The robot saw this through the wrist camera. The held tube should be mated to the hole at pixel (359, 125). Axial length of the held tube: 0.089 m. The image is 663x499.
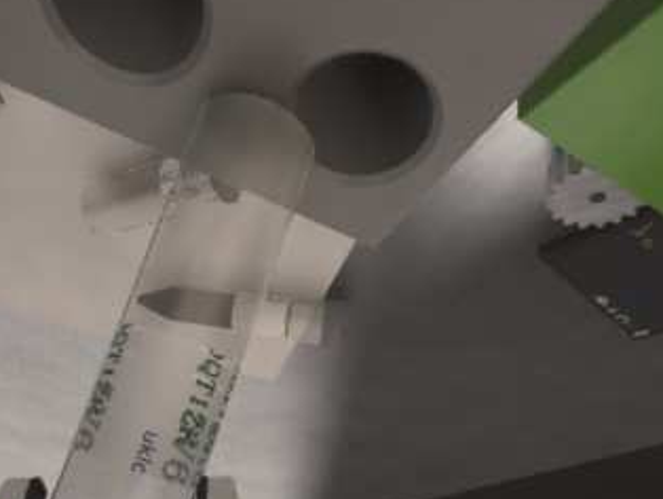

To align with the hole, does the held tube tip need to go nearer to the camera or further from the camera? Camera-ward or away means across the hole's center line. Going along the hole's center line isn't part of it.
Nearer

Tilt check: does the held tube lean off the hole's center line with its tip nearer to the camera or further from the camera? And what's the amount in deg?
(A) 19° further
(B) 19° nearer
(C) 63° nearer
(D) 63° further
B

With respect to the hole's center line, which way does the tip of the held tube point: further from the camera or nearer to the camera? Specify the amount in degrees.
19° nearer

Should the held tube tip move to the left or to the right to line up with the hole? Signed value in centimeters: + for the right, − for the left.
+1.87

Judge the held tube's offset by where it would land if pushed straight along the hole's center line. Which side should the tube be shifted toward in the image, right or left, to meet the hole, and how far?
Right, 18.7 mm

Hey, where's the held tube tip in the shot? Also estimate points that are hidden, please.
[258, 130]

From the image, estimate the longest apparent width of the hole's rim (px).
144

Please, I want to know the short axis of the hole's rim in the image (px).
122

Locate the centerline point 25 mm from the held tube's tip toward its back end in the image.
[215, 249]

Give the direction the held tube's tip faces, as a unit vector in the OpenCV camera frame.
[0.32, -0.93, 0.16]

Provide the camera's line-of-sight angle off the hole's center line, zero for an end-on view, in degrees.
38

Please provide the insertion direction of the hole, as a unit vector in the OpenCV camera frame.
[0.15, -0.86, 0.49]

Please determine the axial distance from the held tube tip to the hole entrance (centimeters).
0.39

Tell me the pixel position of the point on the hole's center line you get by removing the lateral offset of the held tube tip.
[358, 139]

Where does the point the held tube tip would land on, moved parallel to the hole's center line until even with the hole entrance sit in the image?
[261, 117]
